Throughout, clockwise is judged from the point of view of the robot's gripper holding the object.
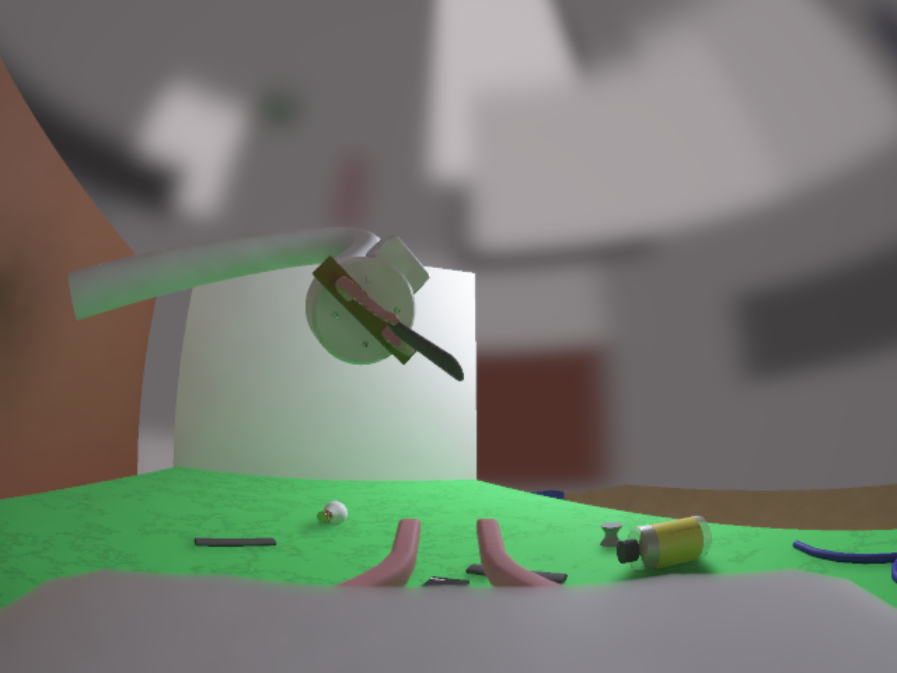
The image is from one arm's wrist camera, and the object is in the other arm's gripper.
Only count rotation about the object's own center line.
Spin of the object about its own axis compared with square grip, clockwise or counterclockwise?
counterclockwise
